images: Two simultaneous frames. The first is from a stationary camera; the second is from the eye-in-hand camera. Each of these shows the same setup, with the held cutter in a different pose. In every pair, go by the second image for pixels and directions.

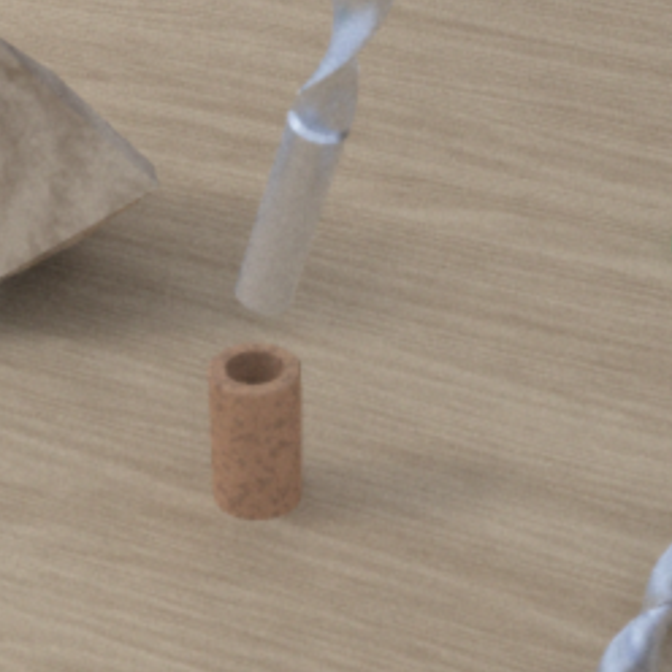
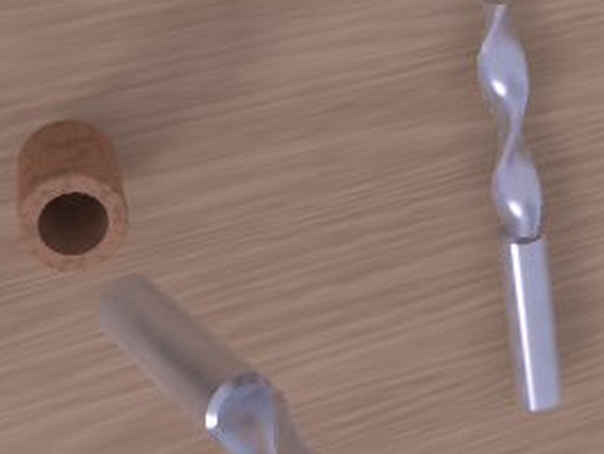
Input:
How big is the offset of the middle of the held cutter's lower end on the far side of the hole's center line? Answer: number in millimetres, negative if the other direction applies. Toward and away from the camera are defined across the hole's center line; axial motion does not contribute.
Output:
6
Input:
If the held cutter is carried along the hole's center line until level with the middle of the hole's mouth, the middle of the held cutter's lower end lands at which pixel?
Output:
(117, 251)

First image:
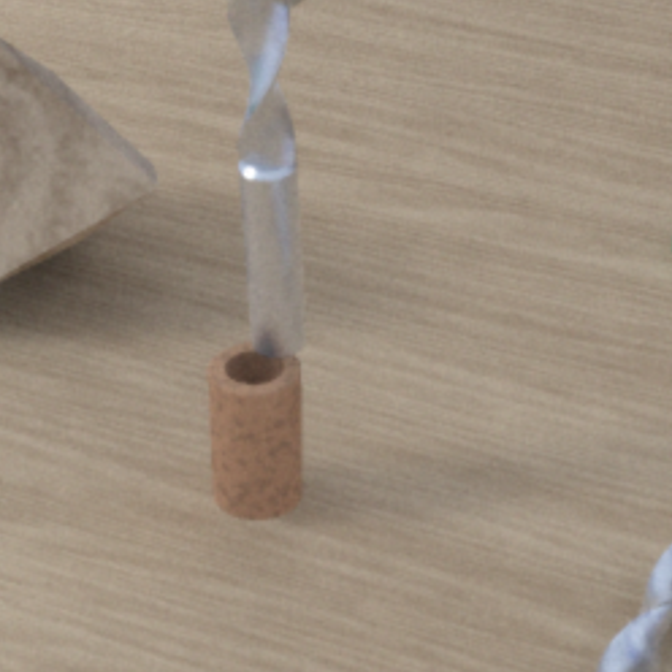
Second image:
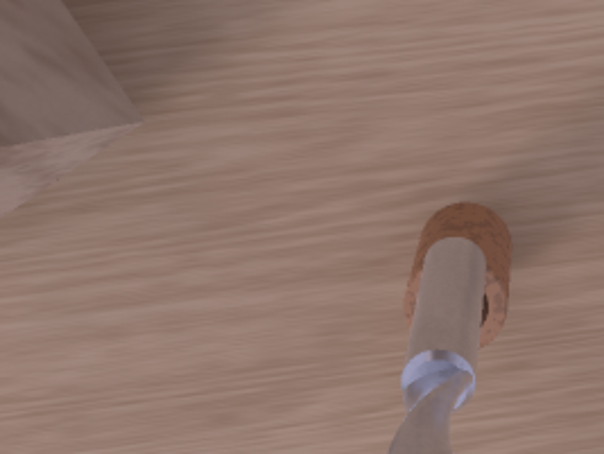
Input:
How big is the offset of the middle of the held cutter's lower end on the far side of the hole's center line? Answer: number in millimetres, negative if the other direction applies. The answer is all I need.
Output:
-8
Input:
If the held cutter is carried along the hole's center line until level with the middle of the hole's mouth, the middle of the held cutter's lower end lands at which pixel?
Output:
(455, 262)

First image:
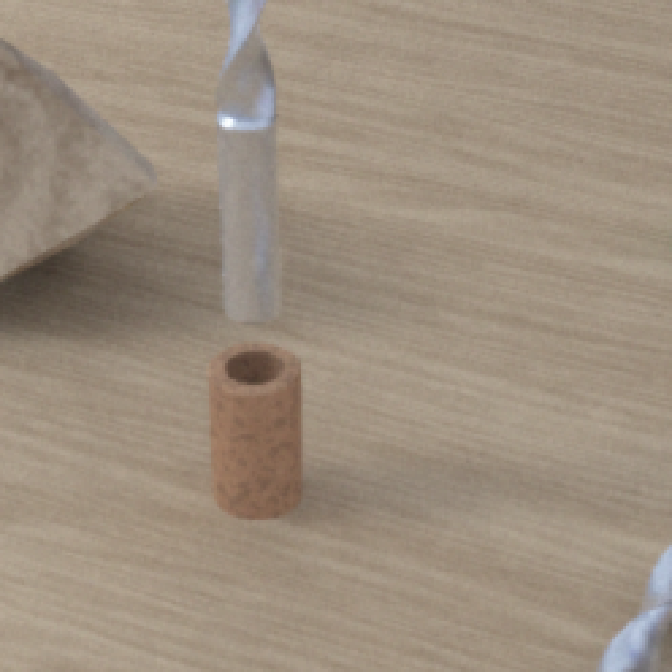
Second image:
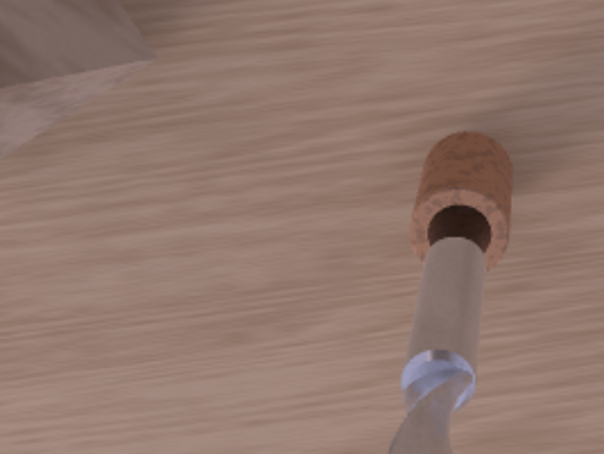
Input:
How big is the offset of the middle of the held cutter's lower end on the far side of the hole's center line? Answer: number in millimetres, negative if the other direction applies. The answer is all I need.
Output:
0
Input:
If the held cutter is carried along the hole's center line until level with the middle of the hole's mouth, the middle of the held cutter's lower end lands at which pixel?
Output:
(459, 234)

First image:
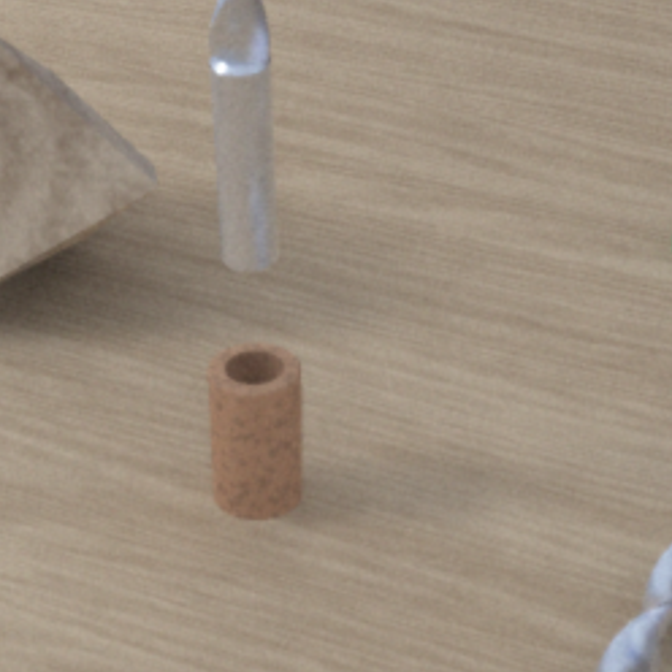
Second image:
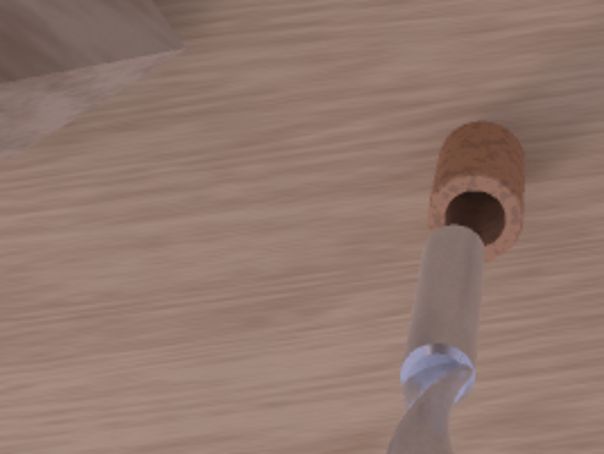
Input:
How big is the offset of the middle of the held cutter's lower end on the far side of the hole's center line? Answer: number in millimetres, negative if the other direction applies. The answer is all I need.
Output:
-3
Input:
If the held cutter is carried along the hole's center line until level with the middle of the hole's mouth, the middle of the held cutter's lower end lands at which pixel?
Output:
(461, 203)

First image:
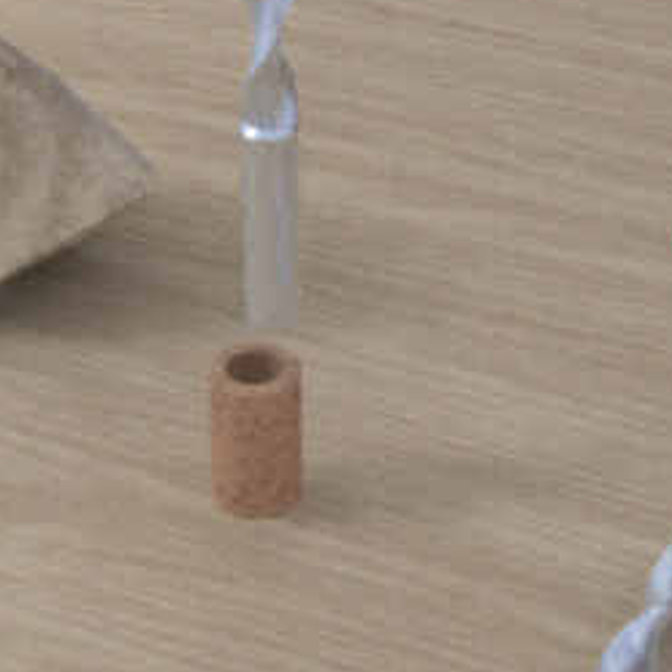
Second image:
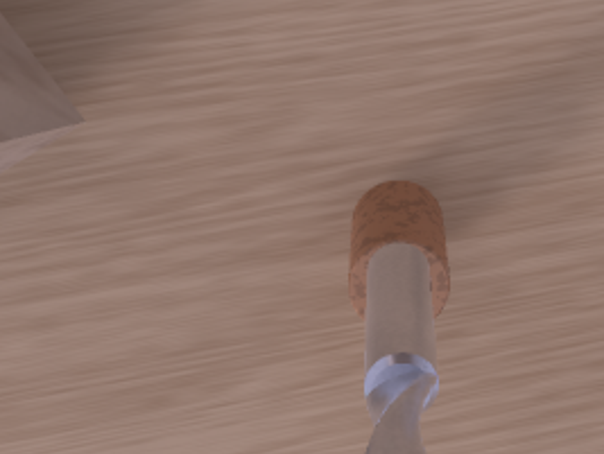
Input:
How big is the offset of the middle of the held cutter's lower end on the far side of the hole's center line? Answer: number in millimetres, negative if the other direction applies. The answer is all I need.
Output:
-6
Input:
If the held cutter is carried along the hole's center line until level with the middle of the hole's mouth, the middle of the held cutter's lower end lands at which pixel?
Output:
(397, 251)

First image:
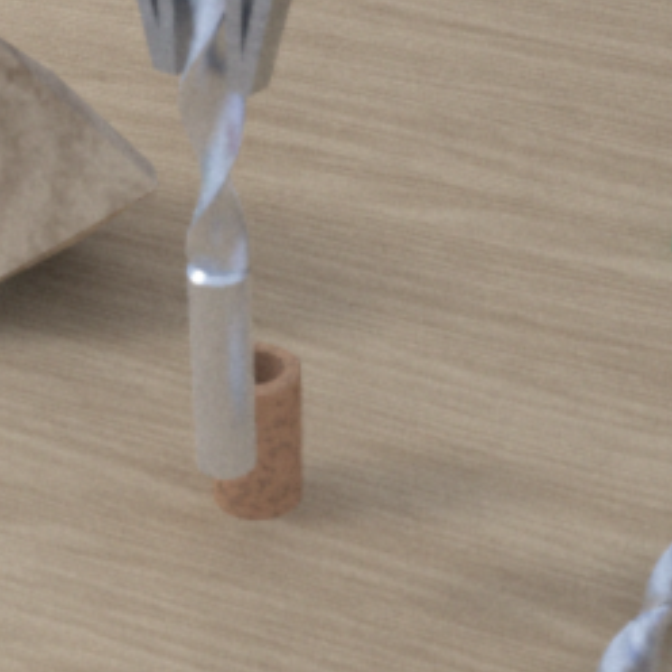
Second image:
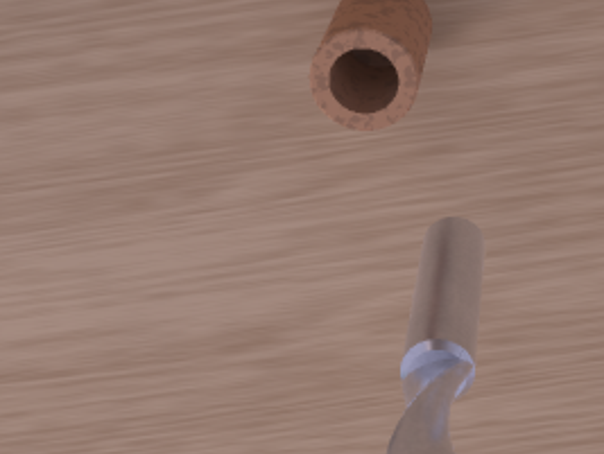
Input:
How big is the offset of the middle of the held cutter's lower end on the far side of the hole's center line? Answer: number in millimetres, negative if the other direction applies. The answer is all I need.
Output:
23
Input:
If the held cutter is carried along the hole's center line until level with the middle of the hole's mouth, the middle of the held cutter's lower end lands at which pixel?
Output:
(454, 239)
